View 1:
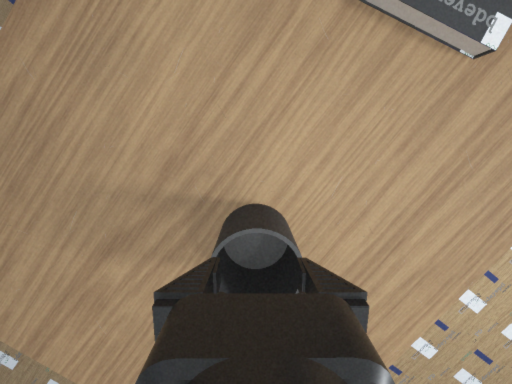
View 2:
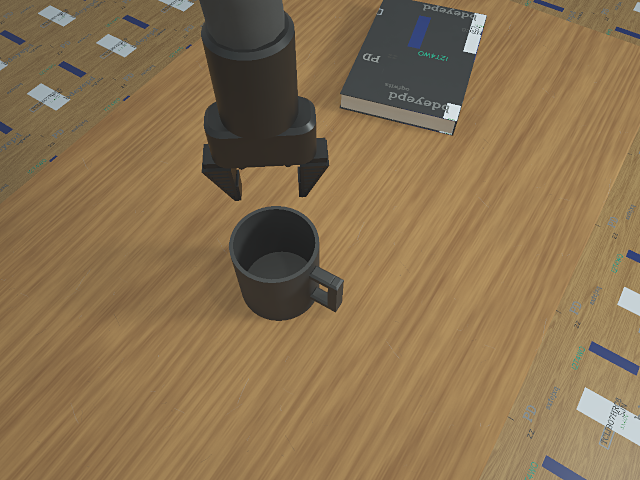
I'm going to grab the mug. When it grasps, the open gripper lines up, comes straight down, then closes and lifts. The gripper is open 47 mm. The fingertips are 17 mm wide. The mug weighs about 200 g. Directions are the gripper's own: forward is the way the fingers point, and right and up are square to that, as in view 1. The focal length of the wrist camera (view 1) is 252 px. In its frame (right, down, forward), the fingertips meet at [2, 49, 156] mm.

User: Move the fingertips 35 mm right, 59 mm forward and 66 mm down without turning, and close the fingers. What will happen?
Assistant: A finger hits the mug on the way in.

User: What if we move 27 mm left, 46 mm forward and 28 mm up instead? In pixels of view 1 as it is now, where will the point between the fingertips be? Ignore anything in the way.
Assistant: [222, 207]

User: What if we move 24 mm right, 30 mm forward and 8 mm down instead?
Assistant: [289, 260]

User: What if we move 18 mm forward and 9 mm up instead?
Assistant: [258, 244]

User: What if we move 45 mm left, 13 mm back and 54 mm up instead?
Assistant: [174, 188]

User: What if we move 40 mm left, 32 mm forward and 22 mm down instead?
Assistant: [204, 275]

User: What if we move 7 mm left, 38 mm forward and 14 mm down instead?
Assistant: [248, 262]

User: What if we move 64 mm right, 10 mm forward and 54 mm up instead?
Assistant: [361, 182]

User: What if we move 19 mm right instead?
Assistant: [289, 270]
